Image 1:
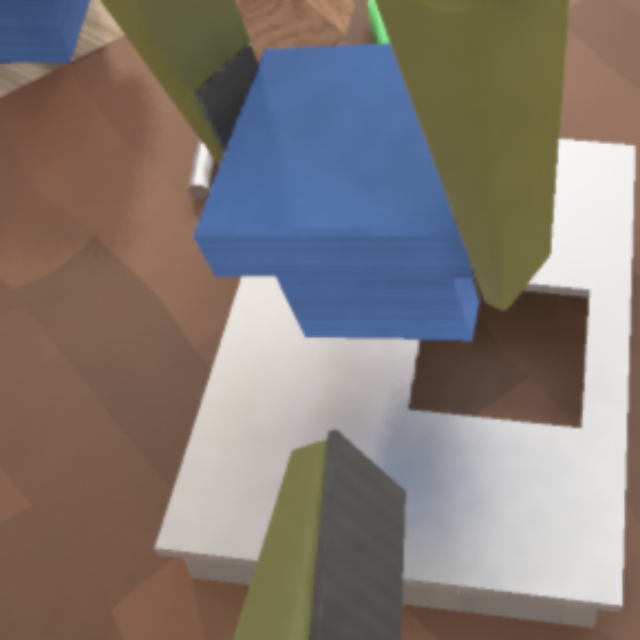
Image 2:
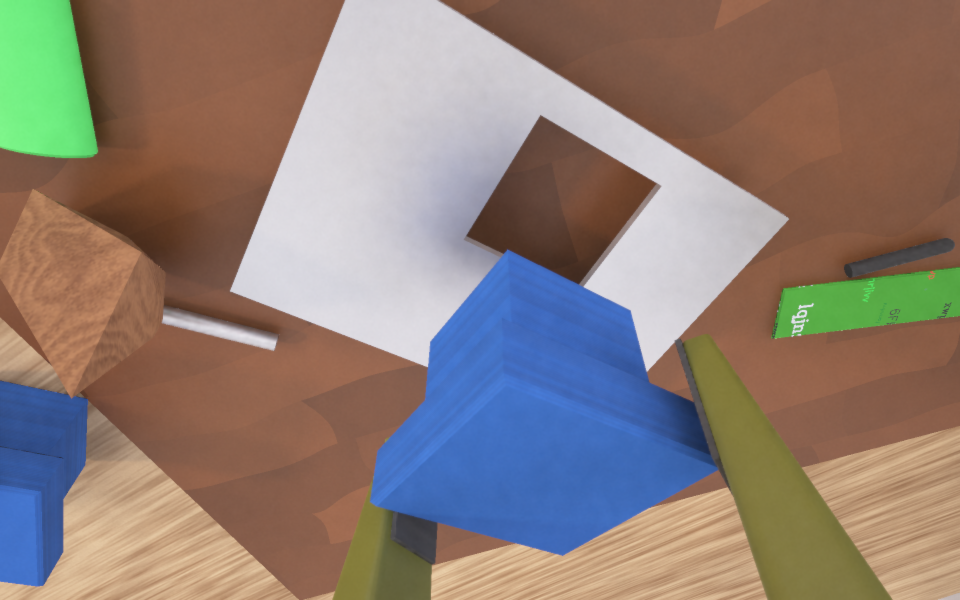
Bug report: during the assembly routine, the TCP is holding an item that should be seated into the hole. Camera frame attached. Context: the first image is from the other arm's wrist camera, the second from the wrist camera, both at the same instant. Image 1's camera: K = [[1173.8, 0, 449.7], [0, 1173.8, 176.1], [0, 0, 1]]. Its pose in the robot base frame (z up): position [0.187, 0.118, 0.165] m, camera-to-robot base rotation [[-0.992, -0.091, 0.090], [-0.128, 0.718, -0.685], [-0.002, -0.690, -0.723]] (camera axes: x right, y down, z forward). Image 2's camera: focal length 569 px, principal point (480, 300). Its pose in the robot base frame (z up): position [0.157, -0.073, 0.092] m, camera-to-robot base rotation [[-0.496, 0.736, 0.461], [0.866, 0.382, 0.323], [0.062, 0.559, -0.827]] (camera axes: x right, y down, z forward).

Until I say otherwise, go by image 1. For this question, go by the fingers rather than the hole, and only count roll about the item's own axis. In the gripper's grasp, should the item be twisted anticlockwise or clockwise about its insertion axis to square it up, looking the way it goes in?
Clockwise
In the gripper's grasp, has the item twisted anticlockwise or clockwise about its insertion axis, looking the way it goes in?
Anticlockwise
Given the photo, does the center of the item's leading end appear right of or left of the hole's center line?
left
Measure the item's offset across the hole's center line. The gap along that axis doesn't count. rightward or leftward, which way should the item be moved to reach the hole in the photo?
rightward
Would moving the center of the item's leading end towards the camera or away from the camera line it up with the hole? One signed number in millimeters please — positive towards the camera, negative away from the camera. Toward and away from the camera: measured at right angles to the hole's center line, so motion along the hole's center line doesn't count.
2.7
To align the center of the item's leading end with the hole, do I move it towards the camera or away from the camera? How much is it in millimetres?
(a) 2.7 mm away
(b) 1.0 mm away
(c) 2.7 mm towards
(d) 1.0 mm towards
c
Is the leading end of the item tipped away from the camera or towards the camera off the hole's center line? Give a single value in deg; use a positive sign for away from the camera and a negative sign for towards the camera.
0.7
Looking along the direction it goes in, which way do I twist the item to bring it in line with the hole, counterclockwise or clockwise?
Twist it 1.7° counterclockwise.
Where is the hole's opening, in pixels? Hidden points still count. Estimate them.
(502, 346)
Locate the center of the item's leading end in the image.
(404, 273)
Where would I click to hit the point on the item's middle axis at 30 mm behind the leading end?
(365, 167)
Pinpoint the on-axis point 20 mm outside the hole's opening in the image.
(505, 285)
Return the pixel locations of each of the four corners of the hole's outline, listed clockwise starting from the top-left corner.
(430, 273), (590, 289), (582, 428), (406, 409)
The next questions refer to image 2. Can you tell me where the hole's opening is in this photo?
(561, 213)
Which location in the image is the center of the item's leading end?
(527, 322)
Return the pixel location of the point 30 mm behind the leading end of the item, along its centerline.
(536, 440)
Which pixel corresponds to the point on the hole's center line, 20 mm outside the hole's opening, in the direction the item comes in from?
(578, 255)
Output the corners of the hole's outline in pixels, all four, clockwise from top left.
(540, 114), (661, 185), (577, 294), (463, 239)
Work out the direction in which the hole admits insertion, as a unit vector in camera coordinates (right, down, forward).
[-0.06, -0.56, 0.83]
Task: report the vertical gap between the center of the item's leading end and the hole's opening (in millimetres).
20.1 mm
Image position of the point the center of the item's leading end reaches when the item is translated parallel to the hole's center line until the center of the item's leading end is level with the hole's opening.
(516, 275)
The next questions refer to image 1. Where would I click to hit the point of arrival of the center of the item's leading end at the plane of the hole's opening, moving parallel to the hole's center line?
(407, 335)
